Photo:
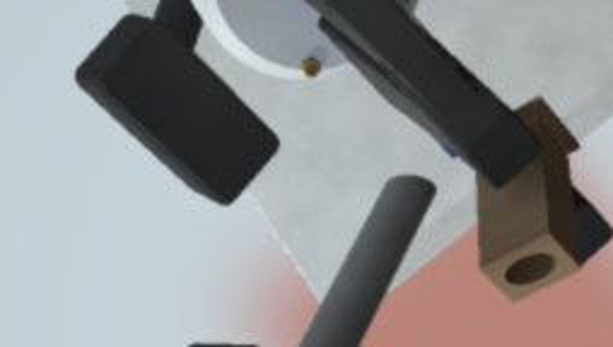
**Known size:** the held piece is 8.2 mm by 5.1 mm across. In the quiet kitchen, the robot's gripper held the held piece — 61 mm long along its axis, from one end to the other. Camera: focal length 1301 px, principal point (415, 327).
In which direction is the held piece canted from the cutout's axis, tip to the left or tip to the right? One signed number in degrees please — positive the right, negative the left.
20

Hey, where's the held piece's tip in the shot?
(410, 188)

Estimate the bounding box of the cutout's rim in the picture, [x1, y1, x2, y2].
[504, 253, 556, 285]

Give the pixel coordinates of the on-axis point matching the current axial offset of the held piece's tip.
(531, 281)

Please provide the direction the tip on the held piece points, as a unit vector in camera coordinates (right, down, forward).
[0.35, -0.74, 0.57]

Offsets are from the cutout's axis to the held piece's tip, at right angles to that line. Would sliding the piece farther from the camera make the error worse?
No

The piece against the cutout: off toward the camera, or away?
toward the camera

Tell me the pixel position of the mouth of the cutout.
(530, 269)

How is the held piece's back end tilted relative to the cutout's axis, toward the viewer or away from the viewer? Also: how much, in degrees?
away, 4 deg

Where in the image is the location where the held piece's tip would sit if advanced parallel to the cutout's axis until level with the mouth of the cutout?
(410, 177)

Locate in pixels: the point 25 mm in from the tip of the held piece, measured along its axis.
(340, 324)

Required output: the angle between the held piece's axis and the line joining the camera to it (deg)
50 deg
